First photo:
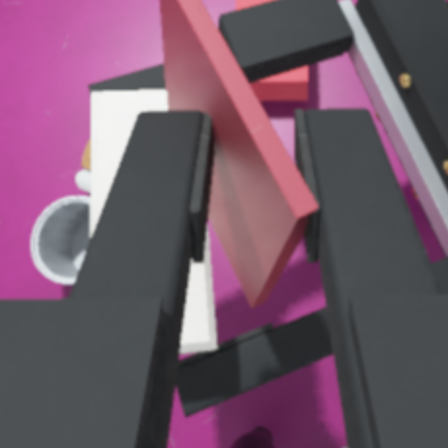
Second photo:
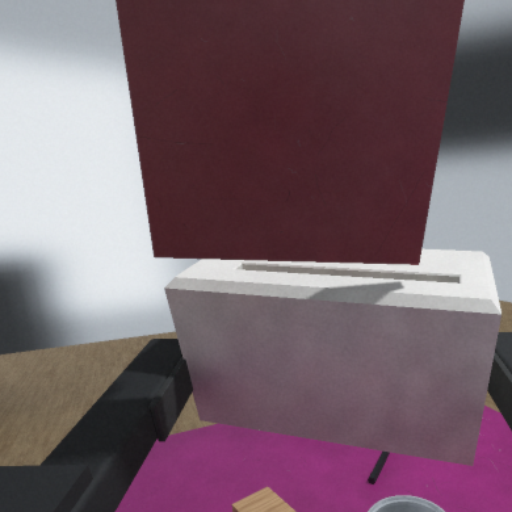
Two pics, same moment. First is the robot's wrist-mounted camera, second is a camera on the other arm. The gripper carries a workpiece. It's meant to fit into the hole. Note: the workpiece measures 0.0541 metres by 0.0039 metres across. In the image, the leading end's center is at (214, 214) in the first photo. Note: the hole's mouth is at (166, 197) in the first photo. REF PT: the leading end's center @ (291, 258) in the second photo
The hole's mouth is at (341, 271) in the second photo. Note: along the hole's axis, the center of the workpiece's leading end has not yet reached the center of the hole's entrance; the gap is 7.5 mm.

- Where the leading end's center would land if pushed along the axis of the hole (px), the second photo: (294, 291)
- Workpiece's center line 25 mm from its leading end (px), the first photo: (217, 182)
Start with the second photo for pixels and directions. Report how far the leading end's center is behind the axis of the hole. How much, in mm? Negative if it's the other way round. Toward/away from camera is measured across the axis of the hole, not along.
-10
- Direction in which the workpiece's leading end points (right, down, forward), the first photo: [-0.10, 0.49, 0.87]
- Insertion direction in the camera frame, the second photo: [0.04, 0.87, 0.49]
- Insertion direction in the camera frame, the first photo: [-0.17, 0.41, 0.90]
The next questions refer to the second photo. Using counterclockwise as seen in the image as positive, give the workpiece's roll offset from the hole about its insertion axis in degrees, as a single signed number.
20
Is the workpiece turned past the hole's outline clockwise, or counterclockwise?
counterclockwise
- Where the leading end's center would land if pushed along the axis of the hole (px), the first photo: (211, 220)
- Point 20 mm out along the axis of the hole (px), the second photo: (338, 185)
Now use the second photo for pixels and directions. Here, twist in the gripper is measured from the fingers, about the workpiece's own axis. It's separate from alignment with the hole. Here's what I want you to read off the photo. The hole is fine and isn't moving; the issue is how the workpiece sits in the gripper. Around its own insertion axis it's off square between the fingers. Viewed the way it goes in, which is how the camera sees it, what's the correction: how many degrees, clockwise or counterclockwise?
26 degrees clockwise
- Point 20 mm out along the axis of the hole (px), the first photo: (168, 178)
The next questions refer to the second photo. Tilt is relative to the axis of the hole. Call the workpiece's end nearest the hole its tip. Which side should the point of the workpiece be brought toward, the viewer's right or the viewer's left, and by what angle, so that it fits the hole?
The viewer's right, 6°
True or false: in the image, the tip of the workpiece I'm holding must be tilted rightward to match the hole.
True
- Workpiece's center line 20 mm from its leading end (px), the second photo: (293, 155)
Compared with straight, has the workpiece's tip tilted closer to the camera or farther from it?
Closer to the camera.
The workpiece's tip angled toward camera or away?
toward
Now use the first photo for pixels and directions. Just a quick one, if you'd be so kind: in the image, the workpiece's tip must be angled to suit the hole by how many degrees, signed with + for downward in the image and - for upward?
-5°
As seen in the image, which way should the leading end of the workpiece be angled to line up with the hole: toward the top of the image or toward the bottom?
top
